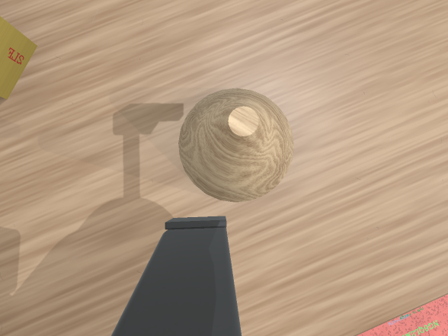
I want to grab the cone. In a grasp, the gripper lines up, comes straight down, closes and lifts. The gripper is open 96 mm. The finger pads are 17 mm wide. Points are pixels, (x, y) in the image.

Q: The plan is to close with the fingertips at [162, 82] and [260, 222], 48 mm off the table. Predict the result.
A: It slips out as the fingers close.
